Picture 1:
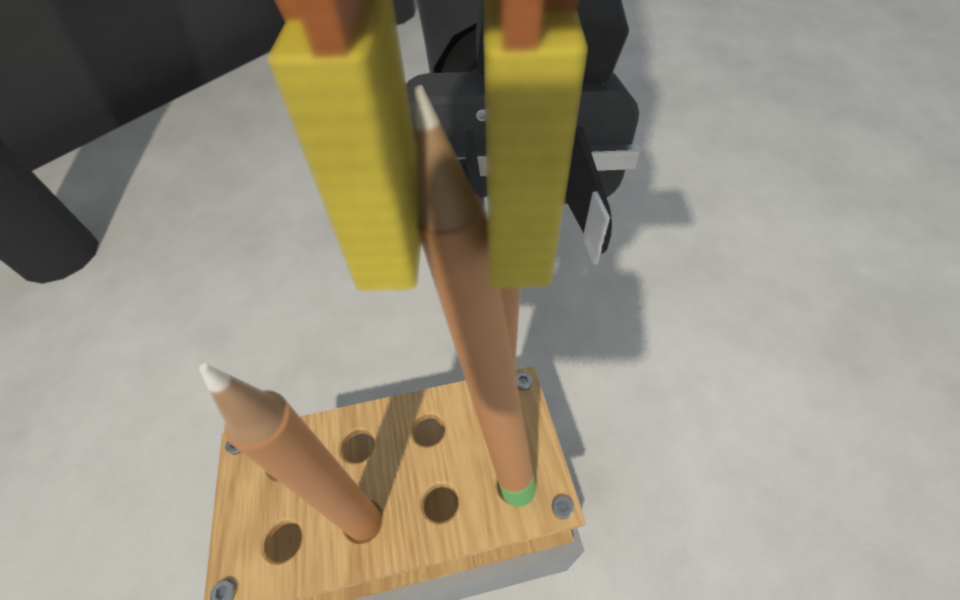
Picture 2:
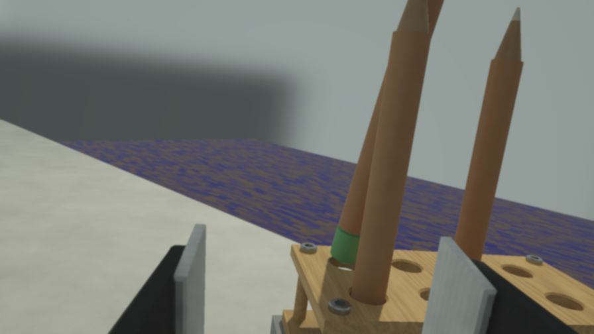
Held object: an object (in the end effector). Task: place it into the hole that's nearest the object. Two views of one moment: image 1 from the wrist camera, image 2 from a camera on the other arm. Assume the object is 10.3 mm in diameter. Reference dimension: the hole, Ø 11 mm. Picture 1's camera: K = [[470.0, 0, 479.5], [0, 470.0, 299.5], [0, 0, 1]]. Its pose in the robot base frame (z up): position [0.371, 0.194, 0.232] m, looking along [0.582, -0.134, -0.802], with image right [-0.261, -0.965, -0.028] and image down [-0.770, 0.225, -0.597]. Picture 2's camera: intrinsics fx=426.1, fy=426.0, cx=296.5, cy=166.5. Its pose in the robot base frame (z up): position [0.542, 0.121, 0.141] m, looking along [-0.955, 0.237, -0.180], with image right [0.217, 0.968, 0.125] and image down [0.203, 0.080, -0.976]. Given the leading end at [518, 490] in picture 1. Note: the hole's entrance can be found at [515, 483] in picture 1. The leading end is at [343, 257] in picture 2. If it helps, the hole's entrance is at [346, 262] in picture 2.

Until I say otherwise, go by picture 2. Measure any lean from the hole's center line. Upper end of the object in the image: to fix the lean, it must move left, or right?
left

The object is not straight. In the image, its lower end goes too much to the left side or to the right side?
left

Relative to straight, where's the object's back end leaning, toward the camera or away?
It's leaning toward the camera.

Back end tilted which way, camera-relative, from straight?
Toward the camera.

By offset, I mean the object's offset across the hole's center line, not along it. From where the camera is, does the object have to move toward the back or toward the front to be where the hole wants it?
front

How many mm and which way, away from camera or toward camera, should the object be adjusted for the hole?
2.0 mm toward the camera.

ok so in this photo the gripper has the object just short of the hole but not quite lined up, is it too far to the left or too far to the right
too far to the left

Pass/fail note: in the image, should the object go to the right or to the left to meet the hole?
To the right

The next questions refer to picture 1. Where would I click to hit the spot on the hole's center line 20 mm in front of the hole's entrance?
[517, 462]

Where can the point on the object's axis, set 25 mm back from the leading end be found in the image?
[509, 454]

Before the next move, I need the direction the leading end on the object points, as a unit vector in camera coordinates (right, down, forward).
[0.16, 0.68, 0.72]

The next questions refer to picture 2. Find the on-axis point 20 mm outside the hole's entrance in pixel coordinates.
[354, 208]

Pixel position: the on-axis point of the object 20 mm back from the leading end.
[359, 208]

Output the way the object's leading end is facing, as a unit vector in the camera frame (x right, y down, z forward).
[-0.25, 0.93, 0.29]

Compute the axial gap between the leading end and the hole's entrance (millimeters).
0.9

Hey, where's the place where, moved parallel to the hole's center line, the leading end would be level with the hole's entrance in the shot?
[342, 260]

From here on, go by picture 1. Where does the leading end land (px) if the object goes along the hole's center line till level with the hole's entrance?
[518, 491]
